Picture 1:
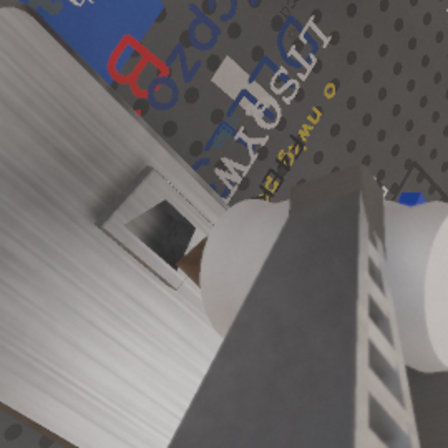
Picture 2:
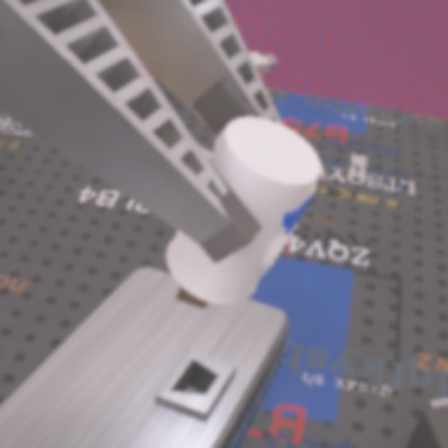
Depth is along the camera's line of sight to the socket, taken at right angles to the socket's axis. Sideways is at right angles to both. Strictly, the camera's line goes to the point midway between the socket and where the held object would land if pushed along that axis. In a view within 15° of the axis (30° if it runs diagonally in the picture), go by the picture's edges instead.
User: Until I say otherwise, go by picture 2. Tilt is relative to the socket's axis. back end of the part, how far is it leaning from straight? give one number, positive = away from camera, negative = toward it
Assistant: -12°
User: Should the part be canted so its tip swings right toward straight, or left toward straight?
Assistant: Right
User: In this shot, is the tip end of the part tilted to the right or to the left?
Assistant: It's tilted to the left.
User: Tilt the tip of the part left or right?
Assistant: Right
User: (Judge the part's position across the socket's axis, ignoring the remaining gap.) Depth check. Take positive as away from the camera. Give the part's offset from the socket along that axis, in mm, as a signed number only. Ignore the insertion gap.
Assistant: +5.0
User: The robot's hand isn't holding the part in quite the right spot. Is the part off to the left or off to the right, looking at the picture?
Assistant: It's off to the left.
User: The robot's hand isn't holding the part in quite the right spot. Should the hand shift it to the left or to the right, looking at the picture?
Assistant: It should shift it to the right.
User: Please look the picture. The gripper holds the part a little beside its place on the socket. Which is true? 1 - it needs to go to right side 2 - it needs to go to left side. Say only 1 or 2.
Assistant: 1
